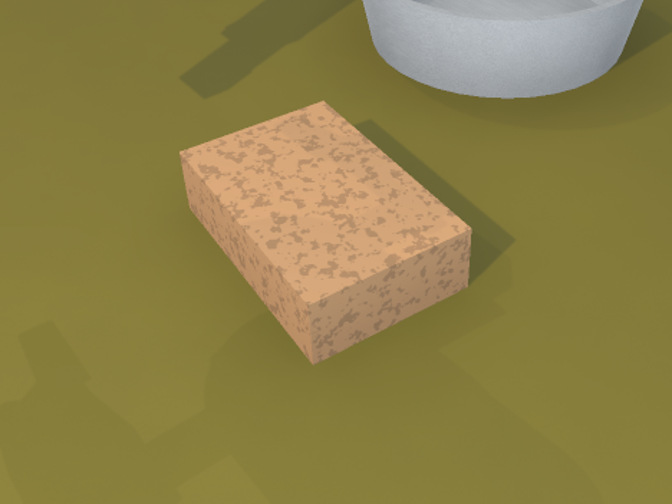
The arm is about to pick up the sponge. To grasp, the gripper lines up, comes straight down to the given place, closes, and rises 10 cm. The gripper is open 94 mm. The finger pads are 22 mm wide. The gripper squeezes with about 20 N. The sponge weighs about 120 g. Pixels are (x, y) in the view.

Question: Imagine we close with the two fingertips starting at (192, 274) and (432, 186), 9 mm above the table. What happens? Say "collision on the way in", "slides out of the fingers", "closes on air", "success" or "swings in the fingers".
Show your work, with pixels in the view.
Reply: Way in: clear.
The fingers overlap it by 17 mm from their tips.
Width at the pads: 61 mm
Once gripped, the pads press on it head-on.
Weight: about 120 g
Center of mass: (318, 217), 1 mm horizontally from the middle of where it's gripped
The pads can hold that.
Answer: success
